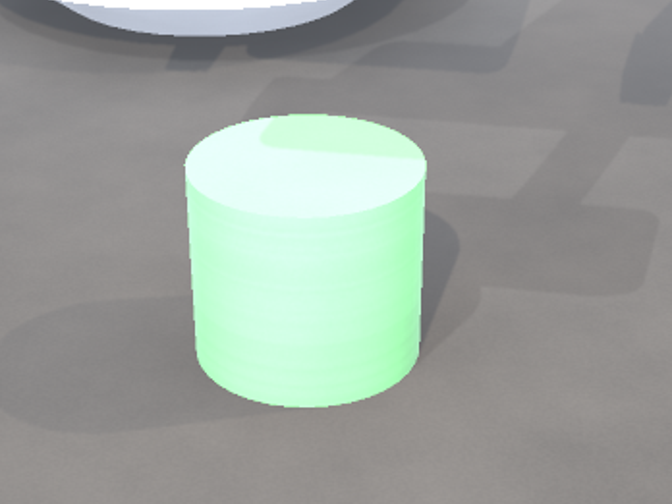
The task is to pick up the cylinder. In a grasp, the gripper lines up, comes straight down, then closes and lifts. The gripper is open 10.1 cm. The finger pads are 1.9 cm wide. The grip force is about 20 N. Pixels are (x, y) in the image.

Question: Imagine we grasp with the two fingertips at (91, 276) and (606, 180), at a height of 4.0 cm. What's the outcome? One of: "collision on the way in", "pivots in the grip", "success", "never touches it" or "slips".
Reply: slips
